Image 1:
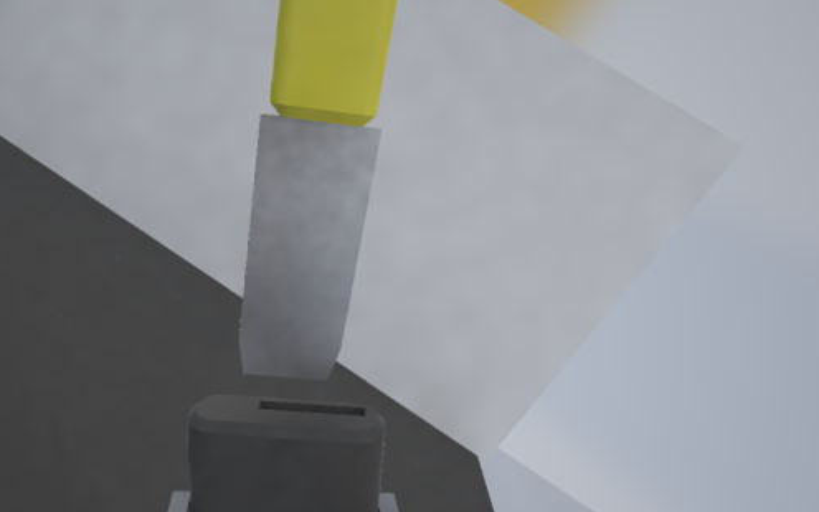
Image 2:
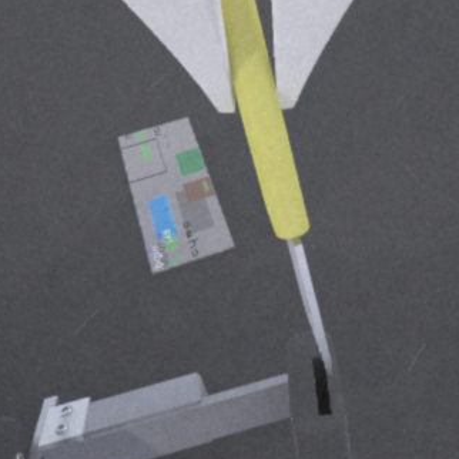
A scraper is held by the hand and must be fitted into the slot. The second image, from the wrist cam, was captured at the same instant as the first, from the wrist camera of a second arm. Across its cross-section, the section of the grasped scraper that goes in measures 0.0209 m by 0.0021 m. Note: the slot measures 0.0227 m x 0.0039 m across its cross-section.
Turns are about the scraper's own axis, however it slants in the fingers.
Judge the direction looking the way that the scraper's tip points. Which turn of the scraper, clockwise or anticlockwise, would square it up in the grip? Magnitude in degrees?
10° clockwise
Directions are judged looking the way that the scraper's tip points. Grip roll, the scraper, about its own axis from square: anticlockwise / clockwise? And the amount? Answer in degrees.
10° anticlockwise
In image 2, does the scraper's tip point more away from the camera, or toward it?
away
